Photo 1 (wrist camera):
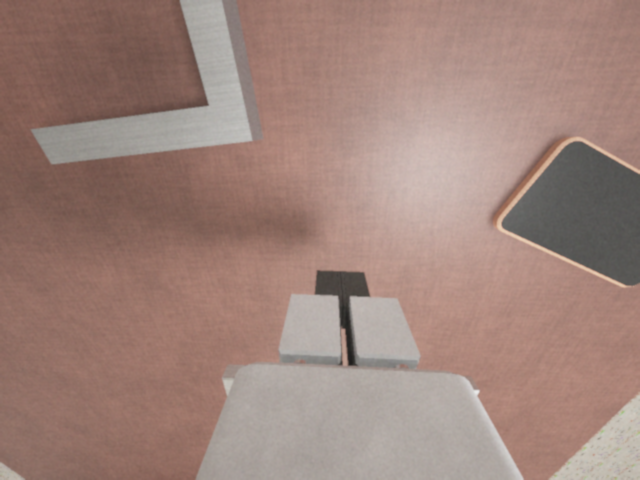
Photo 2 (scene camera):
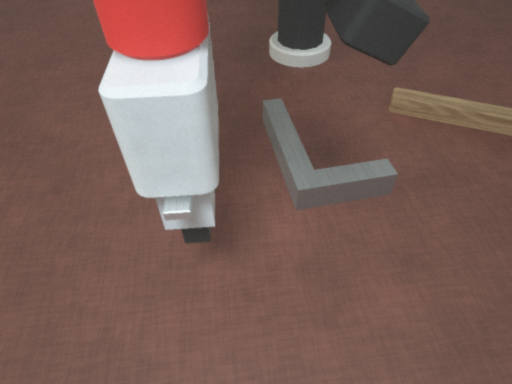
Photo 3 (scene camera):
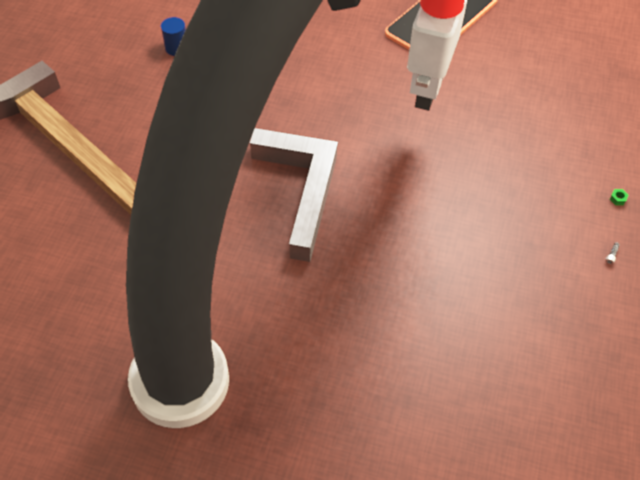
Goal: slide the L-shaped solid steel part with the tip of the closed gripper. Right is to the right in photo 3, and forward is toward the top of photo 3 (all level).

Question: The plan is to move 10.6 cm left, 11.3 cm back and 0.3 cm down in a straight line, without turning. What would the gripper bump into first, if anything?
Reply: Nothing
